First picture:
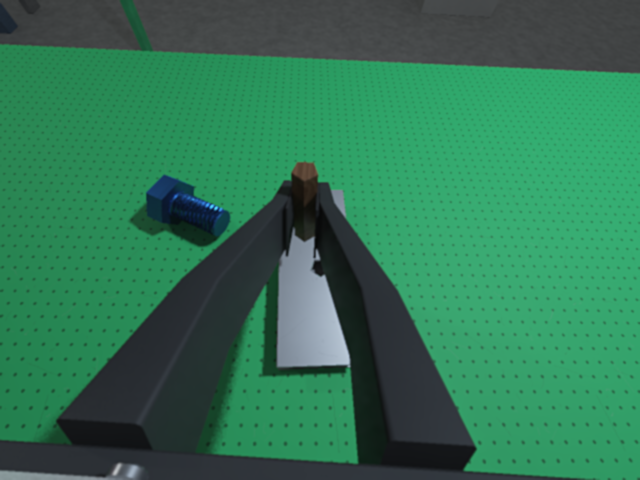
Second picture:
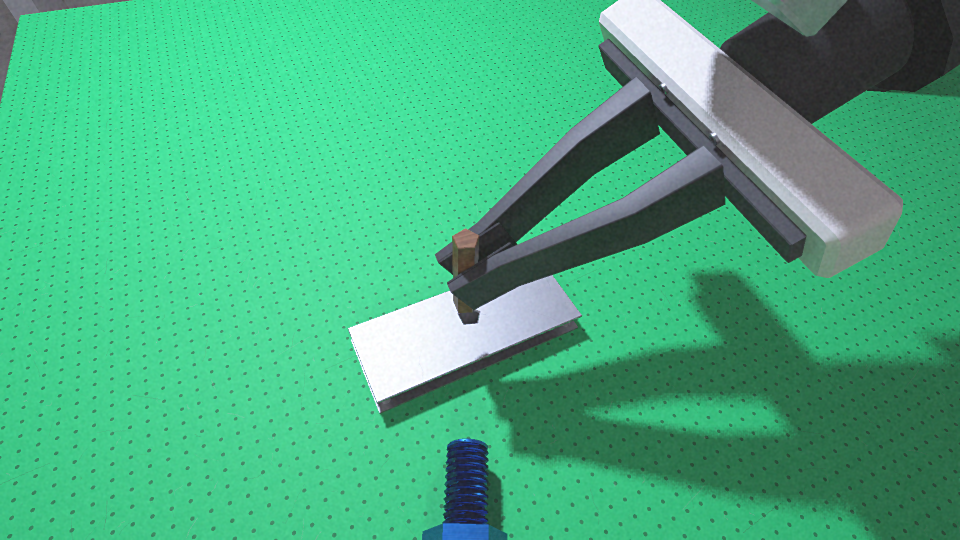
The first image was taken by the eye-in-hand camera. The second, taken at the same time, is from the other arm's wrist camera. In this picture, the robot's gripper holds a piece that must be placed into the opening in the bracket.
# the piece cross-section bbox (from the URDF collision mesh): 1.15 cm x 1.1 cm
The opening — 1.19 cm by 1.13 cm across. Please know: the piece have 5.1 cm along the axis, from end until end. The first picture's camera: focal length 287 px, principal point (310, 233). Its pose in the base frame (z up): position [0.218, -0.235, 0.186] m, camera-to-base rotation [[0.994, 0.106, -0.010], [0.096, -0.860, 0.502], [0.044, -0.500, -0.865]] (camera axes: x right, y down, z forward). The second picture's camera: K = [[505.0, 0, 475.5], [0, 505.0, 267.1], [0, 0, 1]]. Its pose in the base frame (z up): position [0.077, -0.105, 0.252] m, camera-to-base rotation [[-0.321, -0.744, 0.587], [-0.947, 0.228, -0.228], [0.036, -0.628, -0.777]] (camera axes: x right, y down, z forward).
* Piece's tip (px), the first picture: (305, 233)
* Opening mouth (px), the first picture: (320, 267)
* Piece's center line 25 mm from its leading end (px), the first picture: (304, 207)
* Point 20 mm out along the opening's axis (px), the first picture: (322, 253)
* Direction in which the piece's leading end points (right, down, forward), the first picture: [-0.02, 0.52, 0.85]
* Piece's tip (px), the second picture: (464, 304)
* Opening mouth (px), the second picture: (469, 315)
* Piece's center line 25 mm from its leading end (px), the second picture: (465, 275)
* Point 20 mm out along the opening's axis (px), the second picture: (470, 294)
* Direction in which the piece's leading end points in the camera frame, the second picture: [-0.03, 0.60, 0.80]
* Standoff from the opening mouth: 29.6 mm
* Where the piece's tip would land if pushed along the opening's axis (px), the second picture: (463, 335)
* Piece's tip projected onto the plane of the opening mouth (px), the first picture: (303, 255)
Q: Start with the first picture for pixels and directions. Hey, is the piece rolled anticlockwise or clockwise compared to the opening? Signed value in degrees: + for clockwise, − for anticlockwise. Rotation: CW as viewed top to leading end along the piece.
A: 5
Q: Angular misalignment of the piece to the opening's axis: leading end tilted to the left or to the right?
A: Right
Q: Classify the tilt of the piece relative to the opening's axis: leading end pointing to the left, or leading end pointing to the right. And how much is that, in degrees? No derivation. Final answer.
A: 2° right
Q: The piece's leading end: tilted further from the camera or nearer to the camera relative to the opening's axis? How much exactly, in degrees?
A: 1° nearer
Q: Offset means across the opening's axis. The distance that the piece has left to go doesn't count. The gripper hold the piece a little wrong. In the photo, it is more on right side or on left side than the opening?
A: Left side
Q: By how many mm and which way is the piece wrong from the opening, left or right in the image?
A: 11.6 mm left
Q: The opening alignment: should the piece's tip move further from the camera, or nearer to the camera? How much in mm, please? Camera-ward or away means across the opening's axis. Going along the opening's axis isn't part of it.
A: 6.9 mm nearer
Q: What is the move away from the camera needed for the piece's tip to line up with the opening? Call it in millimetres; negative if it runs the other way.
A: -6.9
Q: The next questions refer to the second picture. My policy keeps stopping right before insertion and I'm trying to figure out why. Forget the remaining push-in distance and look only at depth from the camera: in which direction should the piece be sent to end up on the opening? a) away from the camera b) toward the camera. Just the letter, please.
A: a
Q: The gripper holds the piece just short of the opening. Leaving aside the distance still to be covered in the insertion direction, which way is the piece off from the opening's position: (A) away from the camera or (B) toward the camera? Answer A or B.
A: B
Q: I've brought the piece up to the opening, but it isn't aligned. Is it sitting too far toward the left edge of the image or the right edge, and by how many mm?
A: The left edge, 2.7 mm
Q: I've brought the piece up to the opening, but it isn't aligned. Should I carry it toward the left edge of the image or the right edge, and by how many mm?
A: The right edge, 2.7 mm
